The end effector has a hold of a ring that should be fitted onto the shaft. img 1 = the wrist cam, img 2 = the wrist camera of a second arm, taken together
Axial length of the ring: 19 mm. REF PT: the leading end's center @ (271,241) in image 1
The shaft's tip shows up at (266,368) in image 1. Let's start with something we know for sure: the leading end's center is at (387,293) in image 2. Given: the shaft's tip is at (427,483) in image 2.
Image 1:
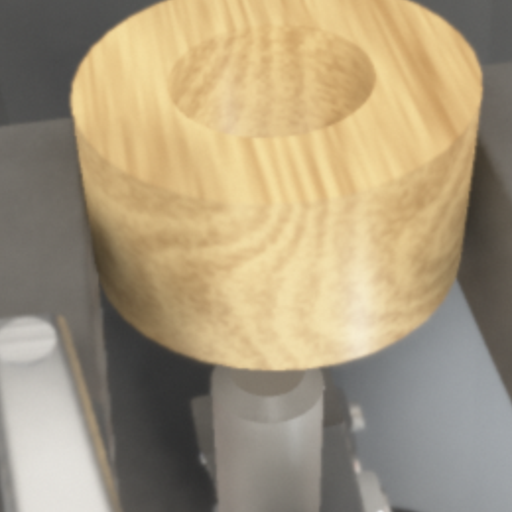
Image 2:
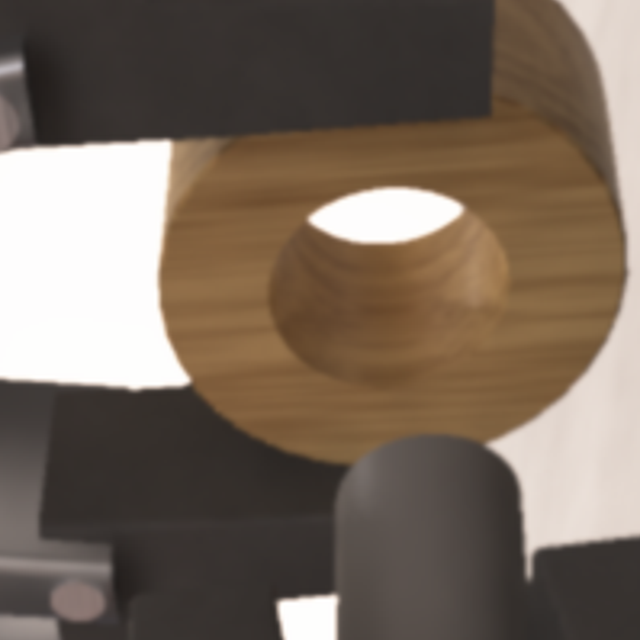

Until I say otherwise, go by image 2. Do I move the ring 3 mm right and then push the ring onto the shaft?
Yes. It's already straight, so go ahead.

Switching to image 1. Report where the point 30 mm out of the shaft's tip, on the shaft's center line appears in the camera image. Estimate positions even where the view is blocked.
(264,147)

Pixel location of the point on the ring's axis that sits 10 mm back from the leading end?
(270,158)

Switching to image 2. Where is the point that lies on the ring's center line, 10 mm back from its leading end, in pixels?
(386,213)

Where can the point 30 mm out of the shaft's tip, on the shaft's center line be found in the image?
(419,217)

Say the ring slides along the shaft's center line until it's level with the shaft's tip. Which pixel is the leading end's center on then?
(390,482)

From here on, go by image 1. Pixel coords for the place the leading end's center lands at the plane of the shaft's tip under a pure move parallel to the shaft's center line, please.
(272,385)
